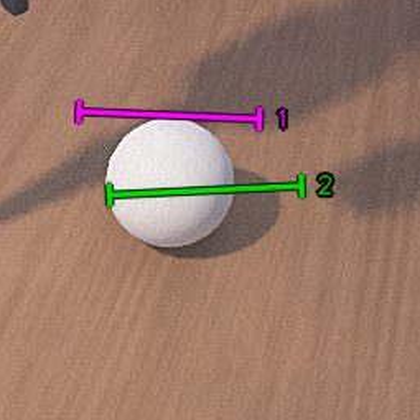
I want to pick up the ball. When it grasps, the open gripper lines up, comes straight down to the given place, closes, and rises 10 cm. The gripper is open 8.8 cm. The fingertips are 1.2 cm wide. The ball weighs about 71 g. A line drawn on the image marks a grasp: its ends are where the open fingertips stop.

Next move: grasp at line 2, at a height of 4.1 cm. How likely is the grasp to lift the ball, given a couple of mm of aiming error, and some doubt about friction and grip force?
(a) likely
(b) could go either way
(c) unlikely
c
